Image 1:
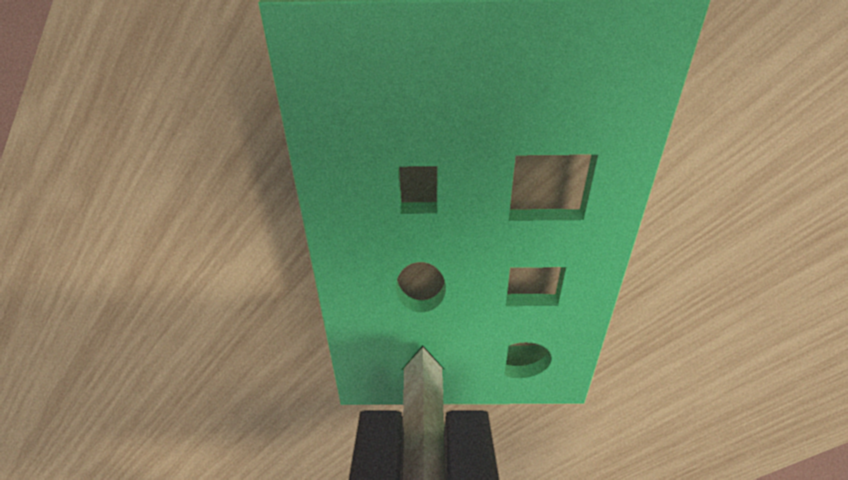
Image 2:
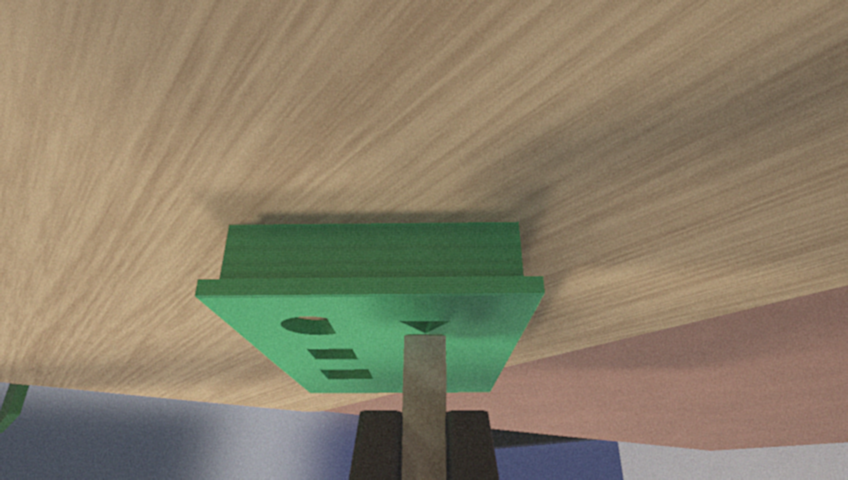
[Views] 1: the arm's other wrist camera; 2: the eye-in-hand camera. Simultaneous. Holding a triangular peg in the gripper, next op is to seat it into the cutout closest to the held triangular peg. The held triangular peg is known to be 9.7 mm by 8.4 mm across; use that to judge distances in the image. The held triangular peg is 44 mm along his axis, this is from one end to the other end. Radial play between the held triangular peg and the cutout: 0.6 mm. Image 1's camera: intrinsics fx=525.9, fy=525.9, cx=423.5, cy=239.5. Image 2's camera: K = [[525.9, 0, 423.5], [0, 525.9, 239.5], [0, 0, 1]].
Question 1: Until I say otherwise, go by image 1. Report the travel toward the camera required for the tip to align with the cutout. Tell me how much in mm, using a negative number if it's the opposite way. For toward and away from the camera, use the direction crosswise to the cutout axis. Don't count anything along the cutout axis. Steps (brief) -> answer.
Image 1: tip at (423, 359), cutout at (422, 361)
Image 2: tip at (425, 336), cutout at (425, 325)
Let g be the gap along the axis, d the offset away from image 1's camera, and s the offset to the right in image 1
s ≈ 0.0 mm
In image 1 it looks -0.4 mm out along the axis: 0.79 g + 0.61 d = -0.4
In image 2 it looks 2.6 mm out along the axis: 0.96 g - 0.29 d = 2.6
Solving: g = 1.8 mm, d = -3.0 mm
Answer: -3.0
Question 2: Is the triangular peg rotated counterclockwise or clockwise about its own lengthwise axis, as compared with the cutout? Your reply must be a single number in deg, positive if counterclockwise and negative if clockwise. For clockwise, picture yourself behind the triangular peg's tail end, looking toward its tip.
-1
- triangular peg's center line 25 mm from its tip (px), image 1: (423, 452)
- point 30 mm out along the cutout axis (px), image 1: (422, 474)
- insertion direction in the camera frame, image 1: [0.00, -0.64, 0.77]
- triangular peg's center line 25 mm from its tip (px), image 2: (424, 450)
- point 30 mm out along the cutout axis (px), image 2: (425, 465)
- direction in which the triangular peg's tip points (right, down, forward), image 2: [0.01, -0.90, 0.44]
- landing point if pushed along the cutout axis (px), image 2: (424, 329)
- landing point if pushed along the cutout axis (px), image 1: (423, 354)
